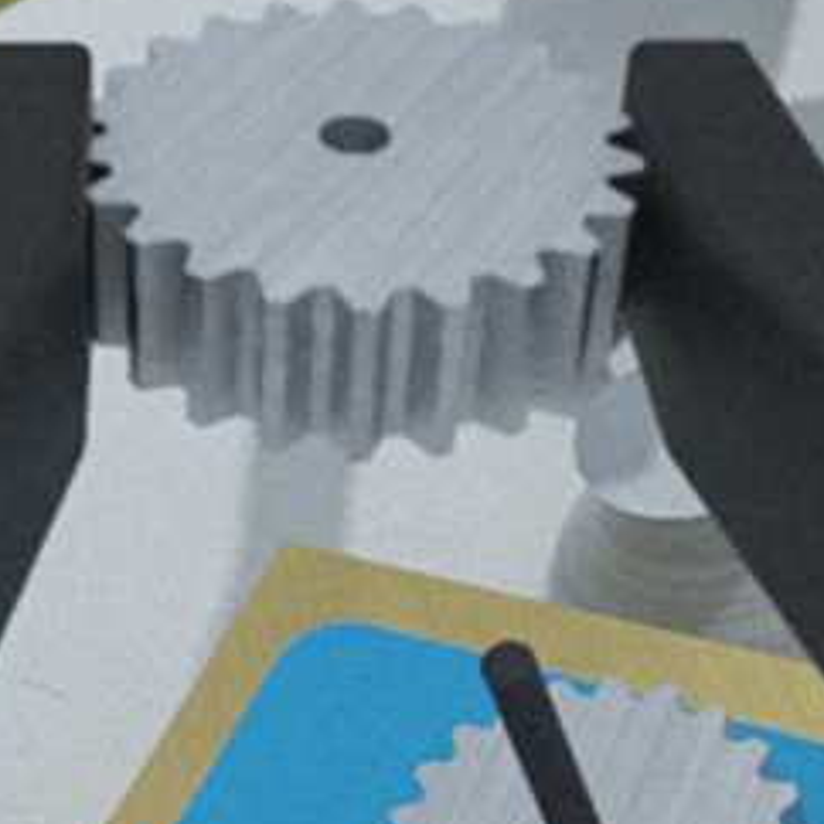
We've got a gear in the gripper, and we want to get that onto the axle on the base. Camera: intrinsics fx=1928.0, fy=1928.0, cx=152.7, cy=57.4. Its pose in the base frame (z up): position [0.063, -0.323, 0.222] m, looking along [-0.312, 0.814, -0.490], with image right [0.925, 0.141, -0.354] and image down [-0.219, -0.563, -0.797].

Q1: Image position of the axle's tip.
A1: (507, 663)
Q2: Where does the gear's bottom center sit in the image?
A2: (347, 276)
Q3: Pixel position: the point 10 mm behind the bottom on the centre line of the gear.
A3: (352, 173)
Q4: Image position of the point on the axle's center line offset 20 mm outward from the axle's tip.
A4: (446, 515)
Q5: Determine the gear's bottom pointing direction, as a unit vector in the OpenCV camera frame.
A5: [0.01, 0.86, 0.51]
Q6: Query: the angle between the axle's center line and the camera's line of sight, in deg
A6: 41°
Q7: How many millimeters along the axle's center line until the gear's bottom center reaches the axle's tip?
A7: 47.5 mm
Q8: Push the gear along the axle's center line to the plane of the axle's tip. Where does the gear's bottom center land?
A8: (504, 658)
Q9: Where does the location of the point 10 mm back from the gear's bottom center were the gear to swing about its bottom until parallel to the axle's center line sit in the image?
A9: (308, 181)
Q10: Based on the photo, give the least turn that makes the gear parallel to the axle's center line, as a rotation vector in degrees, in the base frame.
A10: [4, -20, 0]
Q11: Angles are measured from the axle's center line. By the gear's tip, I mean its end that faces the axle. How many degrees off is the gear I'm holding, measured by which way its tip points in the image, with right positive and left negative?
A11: -20°
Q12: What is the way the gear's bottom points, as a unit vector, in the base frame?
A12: [-0.34, -0.07, -0.94]
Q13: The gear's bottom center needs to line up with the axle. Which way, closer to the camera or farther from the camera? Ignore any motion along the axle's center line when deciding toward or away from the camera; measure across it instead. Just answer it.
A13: closer
